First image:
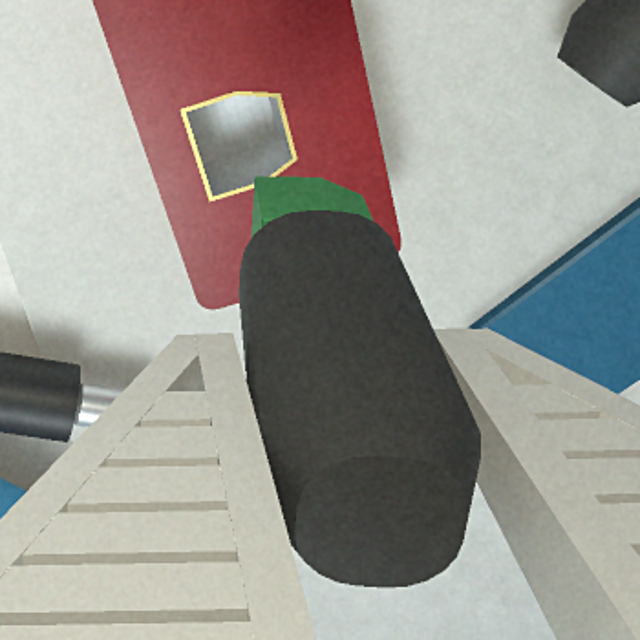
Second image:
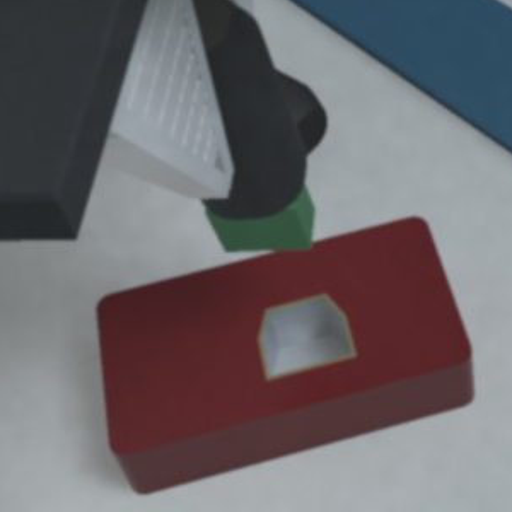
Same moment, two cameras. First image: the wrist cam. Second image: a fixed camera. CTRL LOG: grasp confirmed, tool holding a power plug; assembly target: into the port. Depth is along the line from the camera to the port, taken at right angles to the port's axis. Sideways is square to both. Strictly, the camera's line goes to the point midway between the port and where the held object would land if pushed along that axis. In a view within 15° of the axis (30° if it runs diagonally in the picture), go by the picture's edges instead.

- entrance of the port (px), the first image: (241, 142)
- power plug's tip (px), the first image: (304, 231)
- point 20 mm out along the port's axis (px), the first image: (265, 202)
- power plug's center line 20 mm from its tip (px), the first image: (326, 316)
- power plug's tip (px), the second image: (272, 218)
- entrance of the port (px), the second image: (303, 334)
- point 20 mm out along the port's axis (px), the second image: (287, 268)
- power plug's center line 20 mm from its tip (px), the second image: (241, 147)
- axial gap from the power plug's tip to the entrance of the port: 30.1 mm
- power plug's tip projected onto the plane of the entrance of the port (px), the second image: (298, 321)
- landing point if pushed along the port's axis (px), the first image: (260, 134)
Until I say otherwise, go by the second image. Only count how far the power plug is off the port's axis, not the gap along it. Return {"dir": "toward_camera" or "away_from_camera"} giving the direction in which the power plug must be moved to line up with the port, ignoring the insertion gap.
{"dir": "toward_camera"}
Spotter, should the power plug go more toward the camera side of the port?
Yes
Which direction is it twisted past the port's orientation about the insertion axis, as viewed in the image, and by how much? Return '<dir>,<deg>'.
clockwise,18
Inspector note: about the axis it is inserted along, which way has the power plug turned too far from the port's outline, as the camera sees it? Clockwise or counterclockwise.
clockwise
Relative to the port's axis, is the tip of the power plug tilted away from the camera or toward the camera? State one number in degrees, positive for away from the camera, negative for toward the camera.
5
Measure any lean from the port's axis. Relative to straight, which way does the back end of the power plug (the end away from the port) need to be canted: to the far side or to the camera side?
Far side
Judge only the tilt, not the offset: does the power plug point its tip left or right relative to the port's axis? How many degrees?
5 deg right
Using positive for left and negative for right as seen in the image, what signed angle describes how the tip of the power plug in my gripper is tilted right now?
-5°
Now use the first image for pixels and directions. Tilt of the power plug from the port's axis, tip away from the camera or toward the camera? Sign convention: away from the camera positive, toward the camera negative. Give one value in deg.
6
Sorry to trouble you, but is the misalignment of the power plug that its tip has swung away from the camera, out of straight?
Yes
